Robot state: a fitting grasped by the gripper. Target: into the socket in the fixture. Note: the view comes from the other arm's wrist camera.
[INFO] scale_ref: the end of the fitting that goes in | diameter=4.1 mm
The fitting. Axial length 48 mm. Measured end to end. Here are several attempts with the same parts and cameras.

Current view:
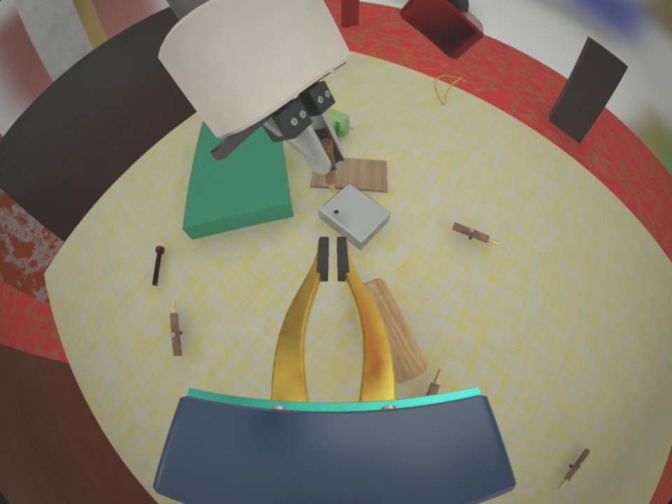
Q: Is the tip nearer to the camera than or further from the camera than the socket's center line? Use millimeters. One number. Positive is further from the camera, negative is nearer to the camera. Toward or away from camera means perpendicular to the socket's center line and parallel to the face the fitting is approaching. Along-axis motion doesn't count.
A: -0.3
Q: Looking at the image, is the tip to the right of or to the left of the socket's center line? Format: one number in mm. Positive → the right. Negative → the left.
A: -2.5
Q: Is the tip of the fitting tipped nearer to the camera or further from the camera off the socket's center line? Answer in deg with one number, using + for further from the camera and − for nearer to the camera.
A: -1
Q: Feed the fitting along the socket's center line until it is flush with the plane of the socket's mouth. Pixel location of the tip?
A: (333, 212)

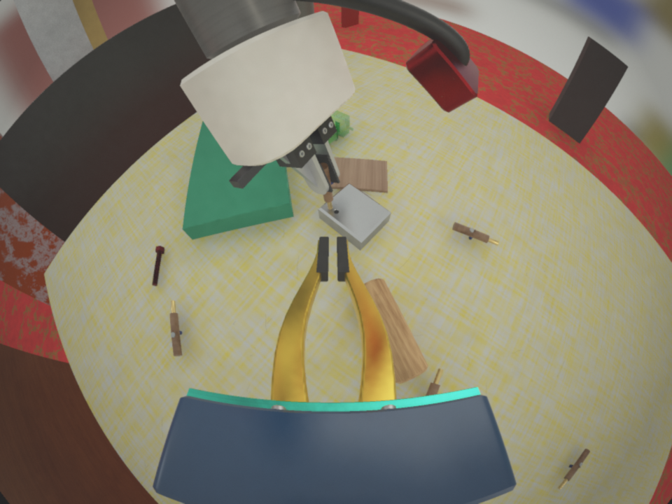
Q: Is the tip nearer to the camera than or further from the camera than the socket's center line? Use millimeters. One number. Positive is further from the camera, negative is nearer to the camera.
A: 3.2
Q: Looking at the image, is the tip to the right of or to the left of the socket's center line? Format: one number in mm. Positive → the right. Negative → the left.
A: -5.0
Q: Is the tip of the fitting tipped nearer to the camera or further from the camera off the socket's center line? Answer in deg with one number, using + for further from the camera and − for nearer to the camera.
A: -4
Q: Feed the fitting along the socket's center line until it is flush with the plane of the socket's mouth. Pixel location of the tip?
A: (330, 209)

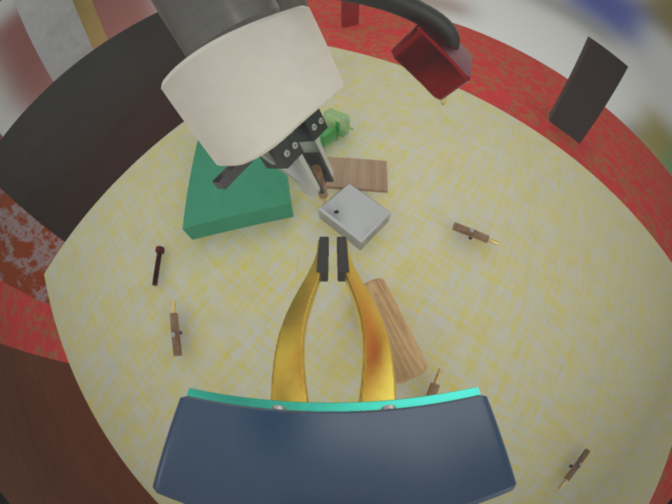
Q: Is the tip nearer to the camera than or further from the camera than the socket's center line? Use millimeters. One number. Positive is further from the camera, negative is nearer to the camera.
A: 5.0
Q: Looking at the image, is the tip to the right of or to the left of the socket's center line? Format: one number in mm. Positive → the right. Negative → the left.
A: -8.6
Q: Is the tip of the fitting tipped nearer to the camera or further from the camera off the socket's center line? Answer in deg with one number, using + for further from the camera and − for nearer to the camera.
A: 9
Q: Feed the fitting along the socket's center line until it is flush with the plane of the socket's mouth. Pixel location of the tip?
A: (326, 207)

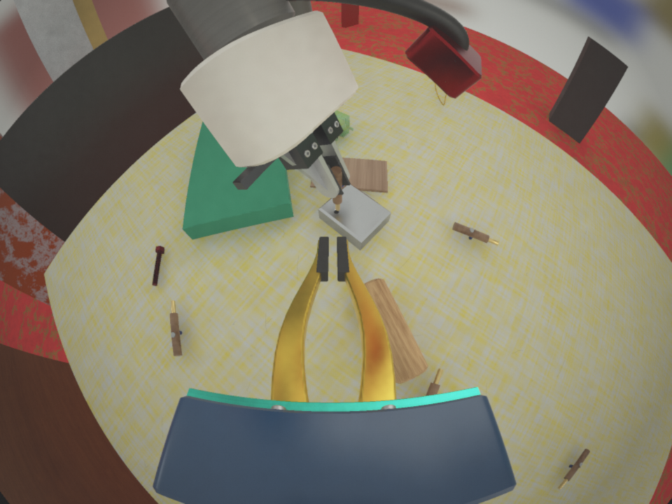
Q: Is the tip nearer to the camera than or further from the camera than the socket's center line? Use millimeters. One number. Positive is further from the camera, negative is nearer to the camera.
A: -0.8
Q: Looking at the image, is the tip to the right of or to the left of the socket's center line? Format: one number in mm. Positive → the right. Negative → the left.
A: 1.4
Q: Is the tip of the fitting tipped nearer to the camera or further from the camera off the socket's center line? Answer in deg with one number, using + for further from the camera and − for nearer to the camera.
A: 2
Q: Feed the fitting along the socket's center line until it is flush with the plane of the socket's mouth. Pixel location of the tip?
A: (337, 212)

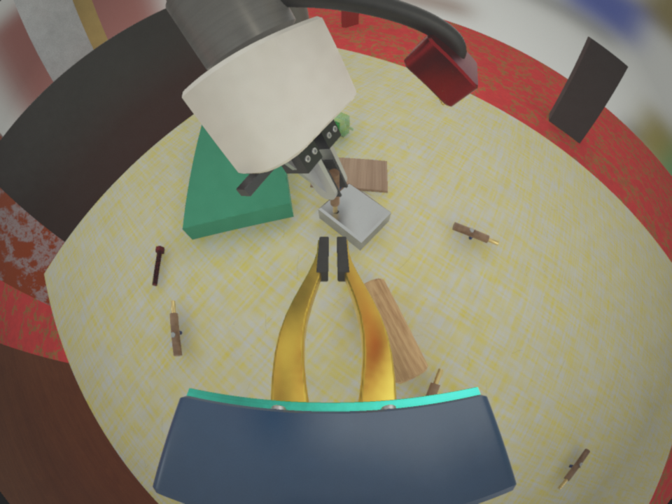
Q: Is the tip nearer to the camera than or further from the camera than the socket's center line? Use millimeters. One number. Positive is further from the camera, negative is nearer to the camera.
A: 0.5
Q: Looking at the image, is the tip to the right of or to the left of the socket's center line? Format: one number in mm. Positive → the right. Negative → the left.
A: -0.9
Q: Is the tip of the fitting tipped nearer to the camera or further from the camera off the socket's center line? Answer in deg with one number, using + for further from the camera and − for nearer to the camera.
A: 0
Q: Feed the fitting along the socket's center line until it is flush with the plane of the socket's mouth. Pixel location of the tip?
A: (335, 211)
